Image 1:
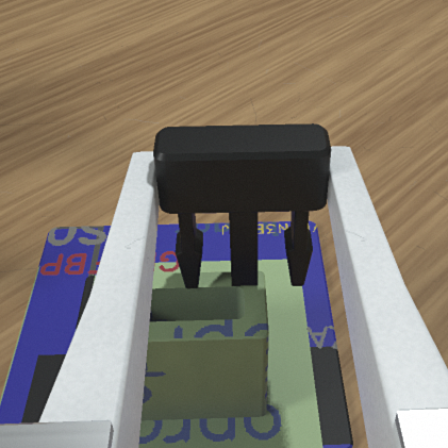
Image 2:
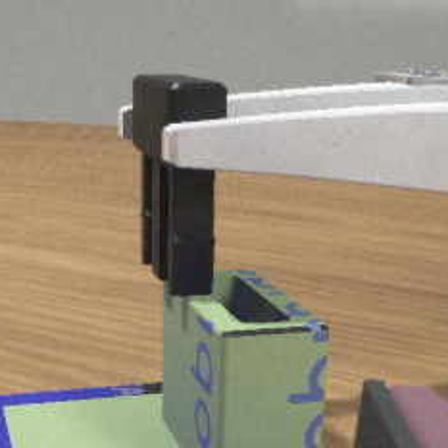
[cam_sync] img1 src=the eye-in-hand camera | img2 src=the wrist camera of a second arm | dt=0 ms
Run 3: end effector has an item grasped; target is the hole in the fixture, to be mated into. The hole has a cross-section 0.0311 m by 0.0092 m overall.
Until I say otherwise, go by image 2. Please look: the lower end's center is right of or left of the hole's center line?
Left

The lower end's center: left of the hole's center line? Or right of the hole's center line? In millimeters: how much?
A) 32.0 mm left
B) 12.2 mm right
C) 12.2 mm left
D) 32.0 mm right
C

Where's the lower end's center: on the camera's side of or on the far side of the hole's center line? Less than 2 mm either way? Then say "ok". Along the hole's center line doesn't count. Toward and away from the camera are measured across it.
Far side

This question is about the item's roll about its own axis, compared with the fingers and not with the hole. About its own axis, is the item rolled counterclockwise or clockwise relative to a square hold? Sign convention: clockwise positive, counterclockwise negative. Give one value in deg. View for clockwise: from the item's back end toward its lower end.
+1

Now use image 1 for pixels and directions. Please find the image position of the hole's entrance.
(173, 304)

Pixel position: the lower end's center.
(244, 274)

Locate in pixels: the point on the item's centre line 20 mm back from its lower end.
(243, 209)

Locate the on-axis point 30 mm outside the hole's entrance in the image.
(161, 201)

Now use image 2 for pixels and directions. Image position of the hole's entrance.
(239, 297)

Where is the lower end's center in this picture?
(174, 277)

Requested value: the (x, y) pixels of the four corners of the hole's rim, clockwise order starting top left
(191, 277), (236, 275), (294, 321), (242, 324)

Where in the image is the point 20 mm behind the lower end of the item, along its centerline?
(175, 175)

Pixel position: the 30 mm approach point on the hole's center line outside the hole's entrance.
(243, 131)

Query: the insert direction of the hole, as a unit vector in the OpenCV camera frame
[0.00, 0.93, 0.36]

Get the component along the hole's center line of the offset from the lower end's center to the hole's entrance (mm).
0.3

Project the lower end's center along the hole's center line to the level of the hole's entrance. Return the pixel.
(174, 278)

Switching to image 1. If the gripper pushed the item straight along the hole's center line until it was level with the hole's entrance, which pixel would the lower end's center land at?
(244, 275)

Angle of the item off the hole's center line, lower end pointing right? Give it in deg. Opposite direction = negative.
0
